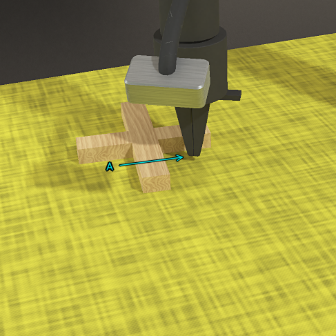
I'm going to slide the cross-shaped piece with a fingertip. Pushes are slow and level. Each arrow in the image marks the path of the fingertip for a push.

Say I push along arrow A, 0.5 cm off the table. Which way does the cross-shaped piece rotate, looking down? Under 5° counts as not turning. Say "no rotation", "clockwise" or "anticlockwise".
anticlockwise
